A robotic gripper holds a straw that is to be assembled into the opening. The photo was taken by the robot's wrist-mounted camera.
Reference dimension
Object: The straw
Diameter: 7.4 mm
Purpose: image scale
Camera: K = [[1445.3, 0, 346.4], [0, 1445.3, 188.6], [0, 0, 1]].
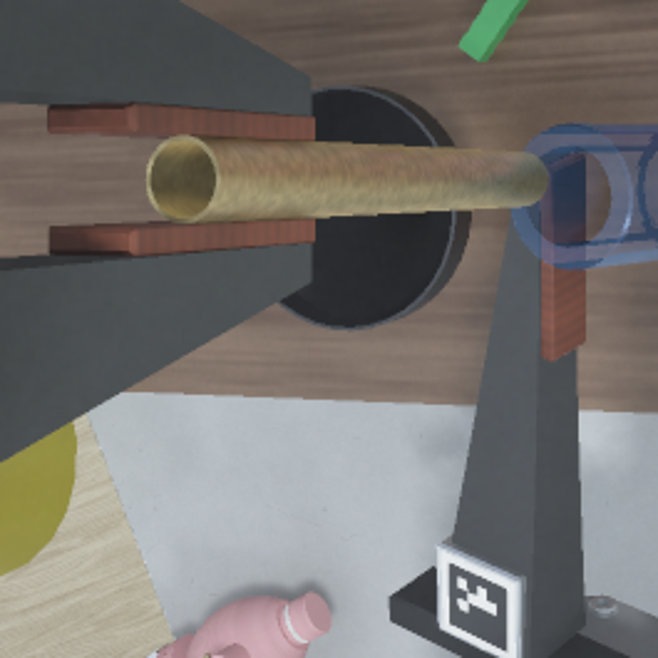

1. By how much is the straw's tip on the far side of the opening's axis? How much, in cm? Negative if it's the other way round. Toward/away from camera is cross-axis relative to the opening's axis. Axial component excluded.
0.64

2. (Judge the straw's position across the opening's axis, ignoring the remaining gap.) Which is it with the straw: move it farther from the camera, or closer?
Move it closer to the camera, 6.4 mm.

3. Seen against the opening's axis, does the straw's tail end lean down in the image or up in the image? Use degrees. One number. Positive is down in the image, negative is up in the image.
0

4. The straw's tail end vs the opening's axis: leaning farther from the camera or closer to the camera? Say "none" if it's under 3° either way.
closer

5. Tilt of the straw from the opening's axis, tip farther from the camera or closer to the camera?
farther

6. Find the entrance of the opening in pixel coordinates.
(567,196)

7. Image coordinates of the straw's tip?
(521,179)

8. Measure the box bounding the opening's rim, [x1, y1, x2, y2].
[525, 145, 611, 247]

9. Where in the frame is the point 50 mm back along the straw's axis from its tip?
(357,179)

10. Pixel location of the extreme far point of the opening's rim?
(525,198)

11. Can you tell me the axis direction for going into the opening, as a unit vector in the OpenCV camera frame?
[0.67, -0.03, 0.74]

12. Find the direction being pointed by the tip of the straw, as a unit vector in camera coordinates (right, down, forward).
[0.45, -0.01, 0.89]

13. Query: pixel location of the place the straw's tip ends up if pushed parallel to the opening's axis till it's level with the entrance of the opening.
(526,178)

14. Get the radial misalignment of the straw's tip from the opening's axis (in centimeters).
0.69 cm
